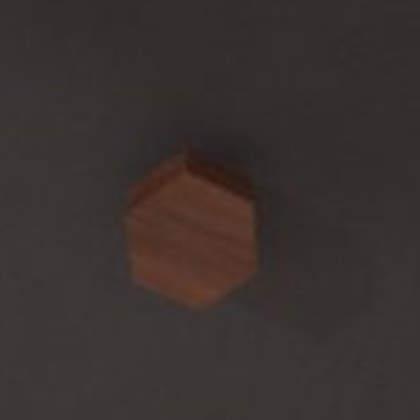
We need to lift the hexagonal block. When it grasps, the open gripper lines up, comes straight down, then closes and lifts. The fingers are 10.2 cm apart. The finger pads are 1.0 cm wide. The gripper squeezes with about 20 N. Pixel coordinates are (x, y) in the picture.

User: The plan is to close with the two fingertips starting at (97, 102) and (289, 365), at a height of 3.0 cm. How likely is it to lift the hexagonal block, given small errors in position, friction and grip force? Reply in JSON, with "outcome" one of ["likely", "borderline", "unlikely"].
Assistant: {"outcome": "unlikely"}
